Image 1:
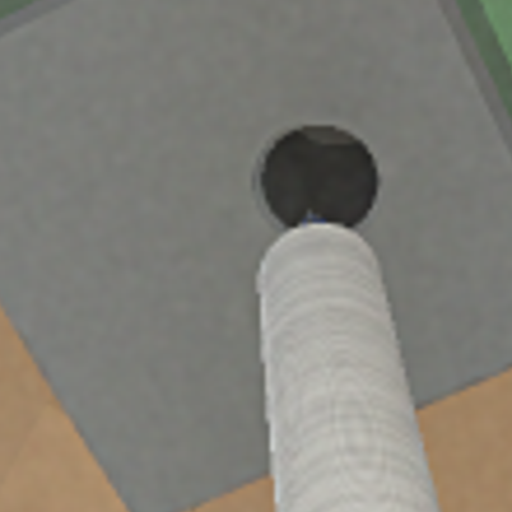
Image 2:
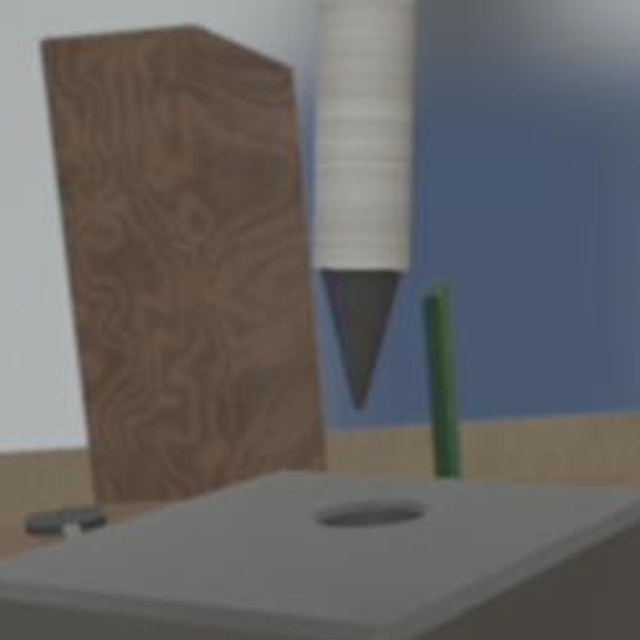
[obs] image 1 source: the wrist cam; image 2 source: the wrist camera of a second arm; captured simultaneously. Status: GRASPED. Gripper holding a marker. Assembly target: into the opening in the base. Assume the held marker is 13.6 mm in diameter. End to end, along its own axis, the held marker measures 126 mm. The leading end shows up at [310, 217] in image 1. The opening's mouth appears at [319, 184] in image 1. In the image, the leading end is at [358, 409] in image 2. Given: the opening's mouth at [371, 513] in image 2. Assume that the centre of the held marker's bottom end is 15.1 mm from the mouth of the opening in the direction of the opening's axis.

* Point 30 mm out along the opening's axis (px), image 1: [303, 274]
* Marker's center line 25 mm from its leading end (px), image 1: [322, 299]
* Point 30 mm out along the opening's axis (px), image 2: [354, 305]
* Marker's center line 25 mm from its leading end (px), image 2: [362, 232]
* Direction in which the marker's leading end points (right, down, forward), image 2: [-0.02, 0.99, 0.15]
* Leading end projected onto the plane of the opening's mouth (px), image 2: [367, 512]
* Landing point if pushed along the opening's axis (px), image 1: [318, 175]

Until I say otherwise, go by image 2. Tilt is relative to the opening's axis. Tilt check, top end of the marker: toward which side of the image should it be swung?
Left

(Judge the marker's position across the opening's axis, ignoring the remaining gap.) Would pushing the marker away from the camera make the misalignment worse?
Yes

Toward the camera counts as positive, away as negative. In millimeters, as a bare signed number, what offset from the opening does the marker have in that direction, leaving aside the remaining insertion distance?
-1

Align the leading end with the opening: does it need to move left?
No

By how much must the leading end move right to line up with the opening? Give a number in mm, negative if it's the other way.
+1

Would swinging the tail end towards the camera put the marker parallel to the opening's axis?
Yes

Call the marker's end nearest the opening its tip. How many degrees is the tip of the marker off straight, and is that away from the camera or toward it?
3°, toward the camera
